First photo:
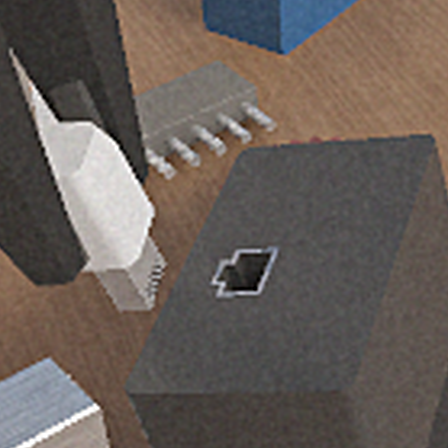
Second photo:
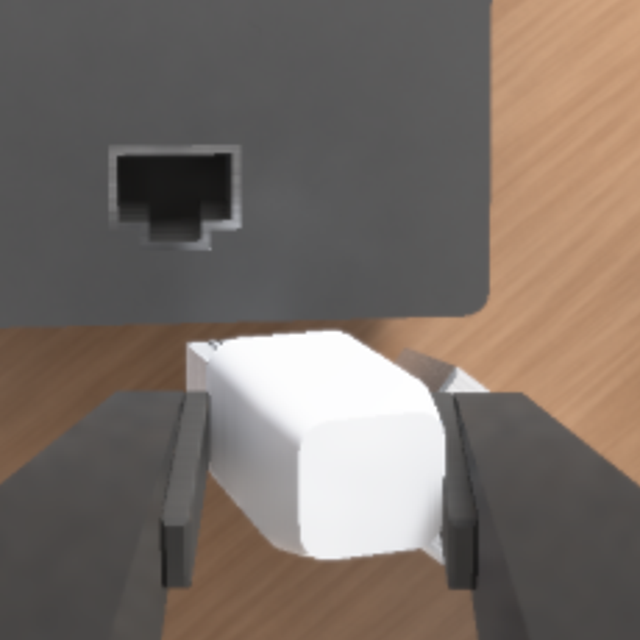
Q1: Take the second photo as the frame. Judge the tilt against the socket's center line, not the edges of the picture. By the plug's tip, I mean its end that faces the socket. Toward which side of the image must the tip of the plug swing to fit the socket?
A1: Right
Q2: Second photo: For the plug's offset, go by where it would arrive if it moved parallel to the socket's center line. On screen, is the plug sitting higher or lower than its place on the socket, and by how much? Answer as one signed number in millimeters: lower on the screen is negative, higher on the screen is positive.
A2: -19.1 mm
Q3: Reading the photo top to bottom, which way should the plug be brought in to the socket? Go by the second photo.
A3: Toward the top
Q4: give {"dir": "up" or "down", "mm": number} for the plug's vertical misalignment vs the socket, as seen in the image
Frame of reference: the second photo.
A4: {"dir": "down", "mm": 19.1}
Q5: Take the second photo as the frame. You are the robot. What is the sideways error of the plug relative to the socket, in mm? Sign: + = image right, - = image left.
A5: +6.7 mm
